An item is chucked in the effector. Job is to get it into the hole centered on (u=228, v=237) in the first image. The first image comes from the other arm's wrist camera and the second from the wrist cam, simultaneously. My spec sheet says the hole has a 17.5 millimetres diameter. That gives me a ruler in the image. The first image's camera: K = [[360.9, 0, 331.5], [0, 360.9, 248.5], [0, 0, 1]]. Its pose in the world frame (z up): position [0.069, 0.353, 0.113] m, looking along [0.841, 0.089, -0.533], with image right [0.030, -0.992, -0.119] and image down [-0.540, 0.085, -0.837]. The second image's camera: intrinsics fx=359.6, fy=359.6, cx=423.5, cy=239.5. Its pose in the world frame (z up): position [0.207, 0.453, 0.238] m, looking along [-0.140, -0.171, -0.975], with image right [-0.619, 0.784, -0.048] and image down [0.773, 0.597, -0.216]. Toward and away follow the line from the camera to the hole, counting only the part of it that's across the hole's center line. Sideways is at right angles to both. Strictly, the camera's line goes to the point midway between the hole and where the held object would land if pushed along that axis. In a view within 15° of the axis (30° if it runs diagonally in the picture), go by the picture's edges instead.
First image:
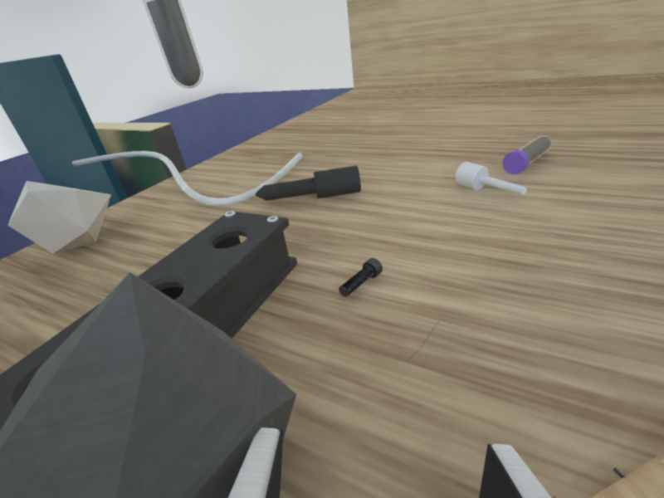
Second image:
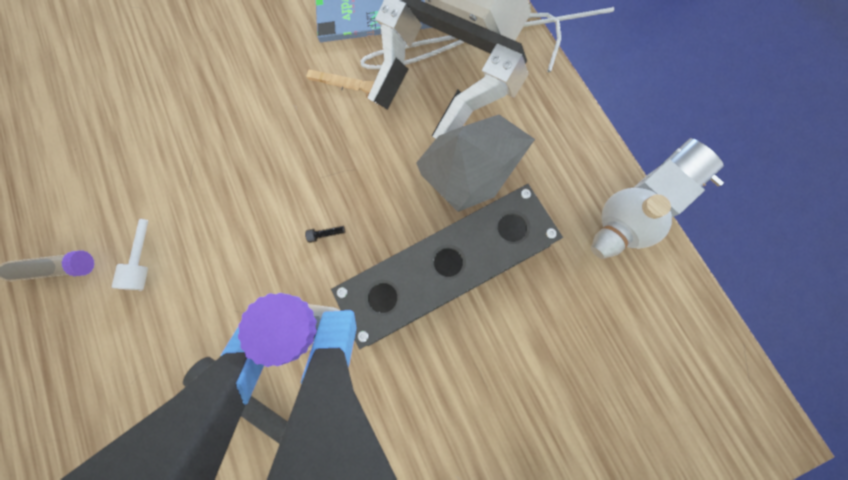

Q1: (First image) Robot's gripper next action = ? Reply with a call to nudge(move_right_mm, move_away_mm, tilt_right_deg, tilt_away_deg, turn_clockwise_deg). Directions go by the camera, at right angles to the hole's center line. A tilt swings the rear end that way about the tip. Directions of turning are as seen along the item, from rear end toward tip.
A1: nudge(-4.0, -16.3, 3, 1, 0)
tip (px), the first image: [192, 87]
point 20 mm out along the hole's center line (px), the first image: [216, 199]
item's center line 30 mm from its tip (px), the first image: [163, 4]
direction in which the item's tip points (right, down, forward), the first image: [0.16, 0.82, 0.55]
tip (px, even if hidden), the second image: [333, 325]
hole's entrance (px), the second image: [382, 297]
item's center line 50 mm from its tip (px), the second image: [284, 328]
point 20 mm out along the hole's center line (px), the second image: [376, 295]
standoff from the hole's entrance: 65.6 mm
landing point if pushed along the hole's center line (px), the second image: [367, 323]
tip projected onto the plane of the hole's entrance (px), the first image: [232, 221]
